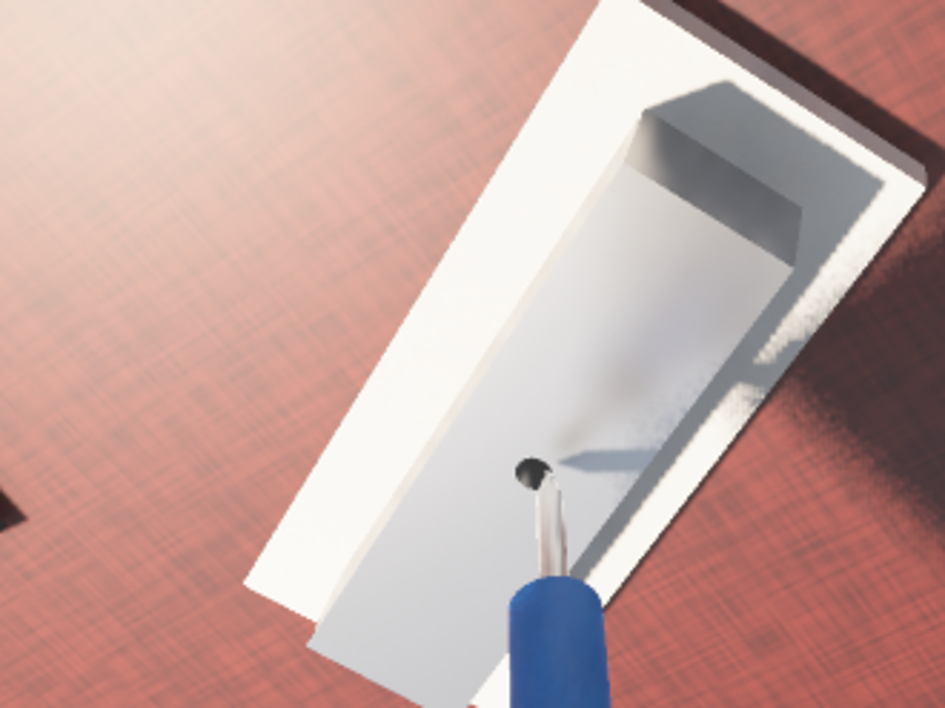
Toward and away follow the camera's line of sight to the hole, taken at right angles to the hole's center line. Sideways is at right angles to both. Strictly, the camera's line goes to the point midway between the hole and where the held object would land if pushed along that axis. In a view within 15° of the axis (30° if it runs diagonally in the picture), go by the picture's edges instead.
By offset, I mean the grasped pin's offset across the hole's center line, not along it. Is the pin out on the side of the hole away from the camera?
No
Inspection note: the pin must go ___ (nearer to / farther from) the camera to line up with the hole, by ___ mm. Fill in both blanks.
Farther from, 2.1 mm
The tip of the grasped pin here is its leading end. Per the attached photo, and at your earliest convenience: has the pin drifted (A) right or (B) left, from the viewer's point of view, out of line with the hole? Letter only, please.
A
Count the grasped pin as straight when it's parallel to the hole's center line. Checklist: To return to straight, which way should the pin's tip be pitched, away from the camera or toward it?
The tip should be pitched 2° away from the camera.
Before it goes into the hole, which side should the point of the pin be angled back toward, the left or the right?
It should be angled back toward the right.
